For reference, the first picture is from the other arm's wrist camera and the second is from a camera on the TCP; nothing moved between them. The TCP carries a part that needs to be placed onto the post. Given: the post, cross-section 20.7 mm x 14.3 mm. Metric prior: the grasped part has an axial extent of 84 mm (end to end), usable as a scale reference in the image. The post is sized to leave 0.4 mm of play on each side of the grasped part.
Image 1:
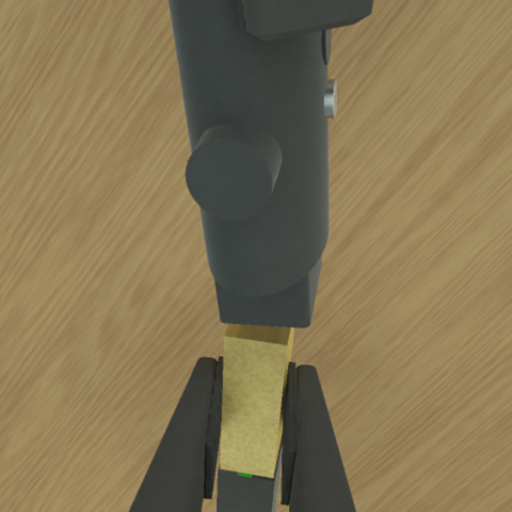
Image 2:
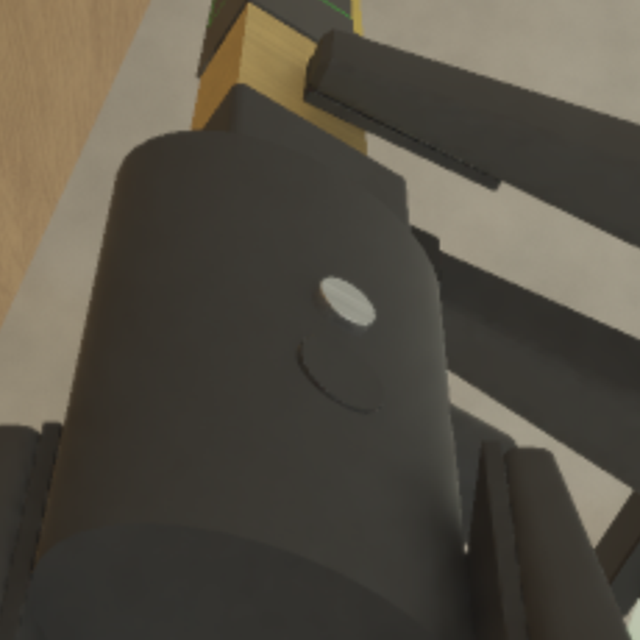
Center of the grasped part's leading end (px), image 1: (273, 290)
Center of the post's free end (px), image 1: (263, 314)
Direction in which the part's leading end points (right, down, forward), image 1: [0.08, 0.77, 0.63]
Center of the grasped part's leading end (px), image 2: (282, 187)
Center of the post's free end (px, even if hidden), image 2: (274, 178)
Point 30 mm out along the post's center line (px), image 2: (268, 271)
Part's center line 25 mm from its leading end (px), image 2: (278, 294)
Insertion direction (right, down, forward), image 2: [0.02, -0.44, 0.90]
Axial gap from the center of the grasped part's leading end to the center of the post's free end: 7 mm
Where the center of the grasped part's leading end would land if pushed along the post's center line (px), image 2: (283, 167)
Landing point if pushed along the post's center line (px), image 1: (271, 316)
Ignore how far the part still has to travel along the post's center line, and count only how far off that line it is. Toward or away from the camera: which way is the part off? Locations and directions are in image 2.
Toward the camera
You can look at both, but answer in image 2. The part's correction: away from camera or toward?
Away from the camera.
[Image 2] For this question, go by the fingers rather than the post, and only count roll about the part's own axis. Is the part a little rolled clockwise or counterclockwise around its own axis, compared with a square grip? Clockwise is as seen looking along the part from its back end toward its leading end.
Clockwise
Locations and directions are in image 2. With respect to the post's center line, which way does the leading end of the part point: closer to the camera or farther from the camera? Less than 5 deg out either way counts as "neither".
Closer
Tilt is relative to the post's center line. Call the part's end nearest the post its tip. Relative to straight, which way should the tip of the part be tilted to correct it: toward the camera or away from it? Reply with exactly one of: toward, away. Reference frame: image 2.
away
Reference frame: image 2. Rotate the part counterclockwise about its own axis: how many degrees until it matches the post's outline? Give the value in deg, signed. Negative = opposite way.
1
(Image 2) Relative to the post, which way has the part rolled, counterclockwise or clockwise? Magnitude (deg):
1 deg clockwise
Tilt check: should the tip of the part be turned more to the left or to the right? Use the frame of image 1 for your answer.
left
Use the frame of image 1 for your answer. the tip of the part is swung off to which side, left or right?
right
